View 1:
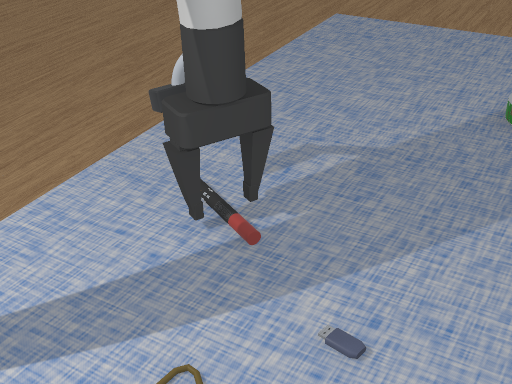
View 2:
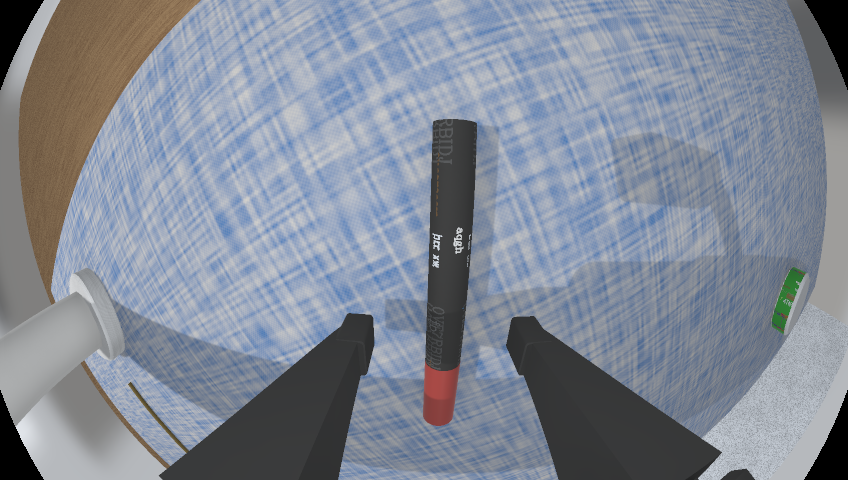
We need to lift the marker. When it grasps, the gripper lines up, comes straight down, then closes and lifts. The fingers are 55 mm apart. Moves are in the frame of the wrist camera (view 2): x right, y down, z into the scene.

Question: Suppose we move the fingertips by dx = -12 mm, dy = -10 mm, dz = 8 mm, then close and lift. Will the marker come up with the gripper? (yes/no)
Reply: yes

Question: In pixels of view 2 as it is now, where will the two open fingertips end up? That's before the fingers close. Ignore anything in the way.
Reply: [350, 301] and [478, 305]

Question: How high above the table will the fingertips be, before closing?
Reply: 5 mm
